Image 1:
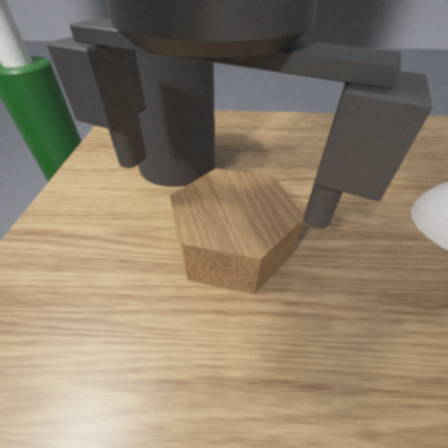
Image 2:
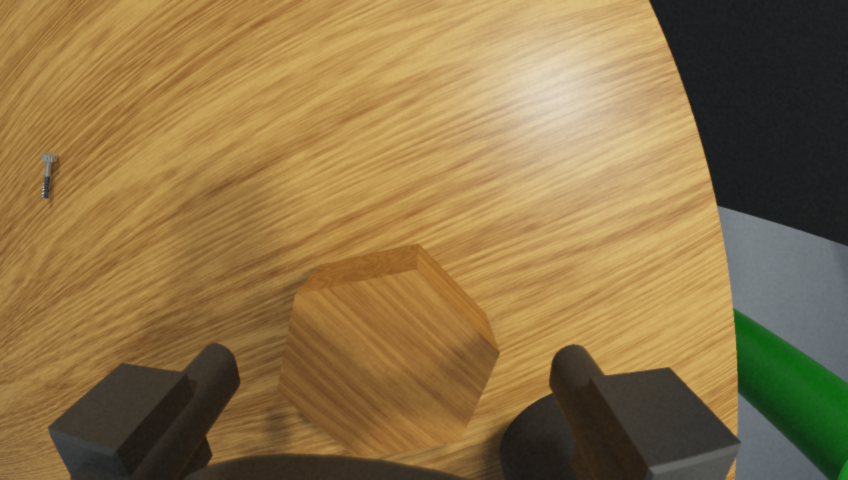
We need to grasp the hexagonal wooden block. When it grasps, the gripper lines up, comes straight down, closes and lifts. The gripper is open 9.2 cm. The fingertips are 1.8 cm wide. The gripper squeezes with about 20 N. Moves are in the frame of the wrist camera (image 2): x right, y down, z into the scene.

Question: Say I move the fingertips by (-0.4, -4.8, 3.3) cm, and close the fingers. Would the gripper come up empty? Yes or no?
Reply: Yes

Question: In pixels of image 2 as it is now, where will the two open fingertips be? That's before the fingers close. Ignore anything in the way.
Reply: (263, 216) and (515, 212)

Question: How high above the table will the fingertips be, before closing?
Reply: 1.6 cm

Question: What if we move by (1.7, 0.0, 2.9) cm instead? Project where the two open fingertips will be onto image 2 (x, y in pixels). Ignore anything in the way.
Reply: (315, 347) and (568, 343)
